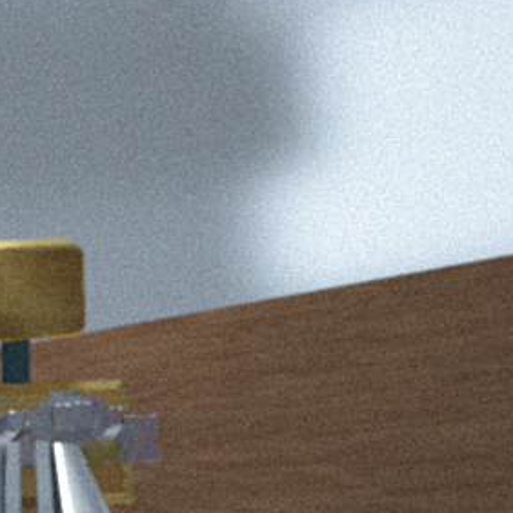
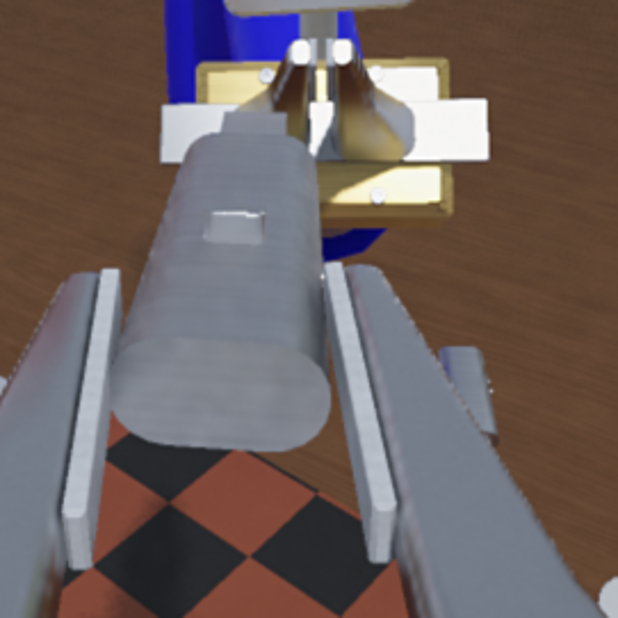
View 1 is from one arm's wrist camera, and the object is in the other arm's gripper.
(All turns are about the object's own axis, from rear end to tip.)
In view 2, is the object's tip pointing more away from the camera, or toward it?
Away
